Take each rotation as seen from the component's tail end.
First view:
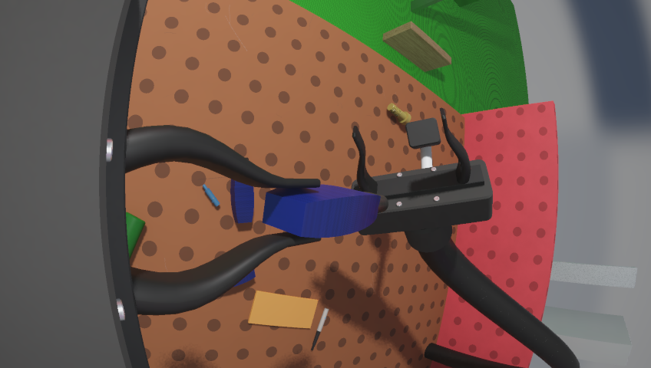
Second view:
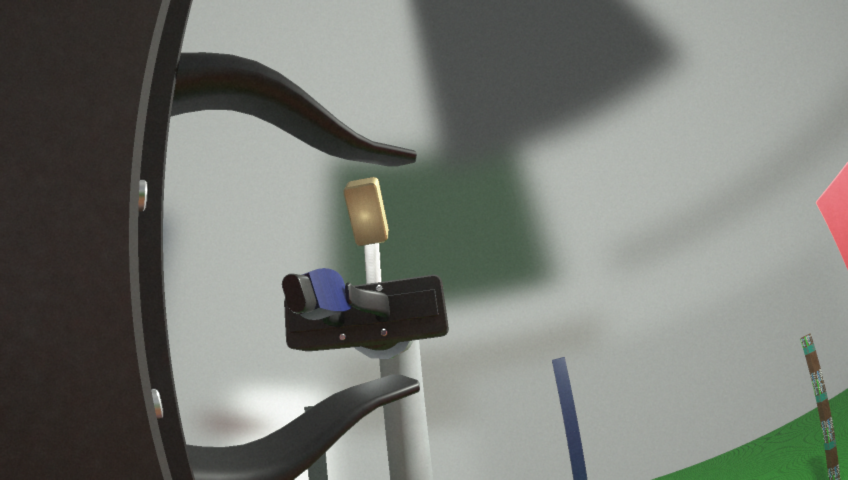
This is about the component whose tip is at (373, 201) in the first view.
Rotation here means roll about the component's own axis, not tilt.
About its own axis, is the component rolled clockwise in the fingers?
yes
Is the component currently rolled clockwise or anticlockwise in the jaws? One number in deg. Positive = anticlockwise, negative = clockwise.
-11.6
